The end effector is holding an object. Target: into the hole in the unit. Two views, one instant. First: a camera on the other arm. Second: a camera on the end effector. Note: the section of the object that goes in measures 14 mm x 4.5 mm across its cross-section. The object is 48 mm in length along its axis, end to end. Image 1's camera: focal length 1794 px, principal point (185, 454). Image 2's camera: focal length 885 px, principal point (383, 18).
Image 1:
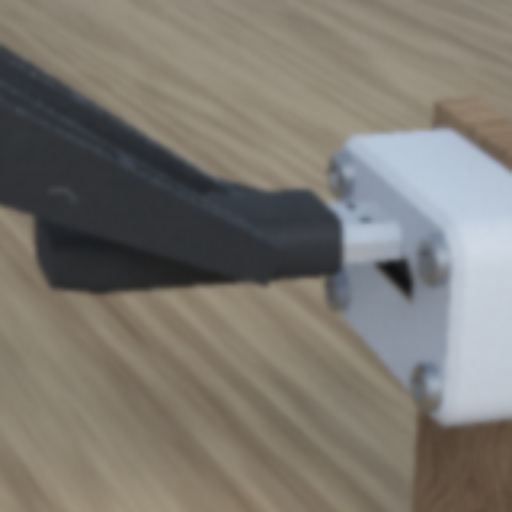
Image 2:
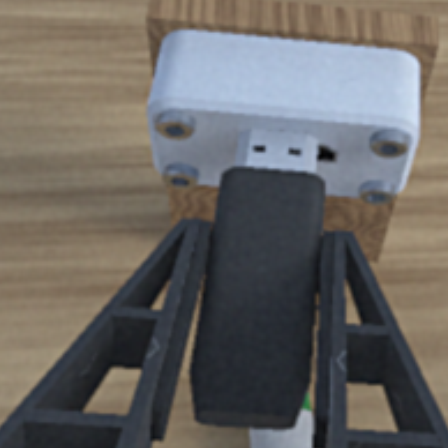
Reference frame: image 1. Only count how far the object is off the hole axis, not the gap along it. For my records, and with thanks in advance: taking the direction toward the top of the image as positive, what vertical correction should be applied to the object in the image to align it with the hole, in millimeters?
-5.4 mm
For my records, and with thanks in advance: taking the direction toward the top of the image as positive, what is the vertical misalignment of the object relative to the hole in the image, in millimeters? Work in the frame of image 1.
+5.4 mm
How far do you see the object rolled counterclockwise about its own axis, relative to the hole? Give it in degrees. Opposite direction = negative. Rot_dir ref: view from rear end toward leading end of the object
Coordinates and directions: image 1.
0
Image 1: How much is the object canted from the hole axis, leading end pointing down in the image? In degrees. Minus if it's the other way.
+1
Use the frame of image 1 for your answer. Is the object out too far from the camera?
Yes
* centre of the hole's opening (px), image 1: (394, 265)
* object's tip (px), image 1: (386, 226)
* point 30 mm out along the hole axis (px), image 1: (183, 285)
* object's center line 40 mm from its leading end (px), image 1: (103, 246)
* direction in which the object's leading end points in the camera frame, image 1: [0.97, -0.10, 0.22]
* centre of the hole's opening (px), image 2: (295, 150)
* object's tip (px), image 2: (279, 136)
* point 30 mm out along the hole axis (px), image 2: (279, 311)
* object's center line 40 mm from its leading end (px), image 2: (252, 362)
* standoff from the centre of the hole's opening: 0.2 mm
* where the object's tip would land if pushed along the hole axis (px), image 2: (279, 135)
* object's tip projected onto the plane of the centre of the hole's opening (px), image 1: (387, 226)
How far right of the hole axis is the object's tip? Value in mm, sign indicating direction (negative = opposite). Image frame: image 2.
-3.2
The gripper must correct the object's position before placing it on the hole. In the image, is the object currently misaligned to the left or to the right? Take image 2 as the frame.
To the left
